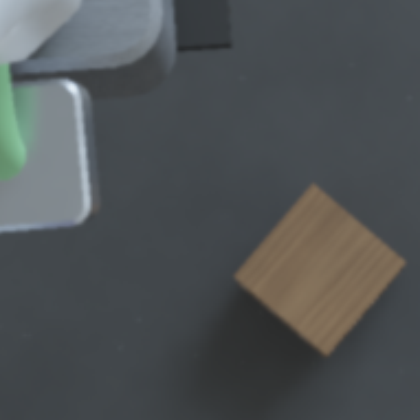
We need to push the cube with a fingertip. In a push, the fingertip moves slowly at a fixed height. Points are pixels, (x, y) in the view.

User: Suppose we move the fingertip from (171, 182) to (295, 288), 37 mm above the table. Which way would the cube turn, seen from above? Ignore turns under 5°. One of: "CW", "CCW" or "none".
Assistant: CCW
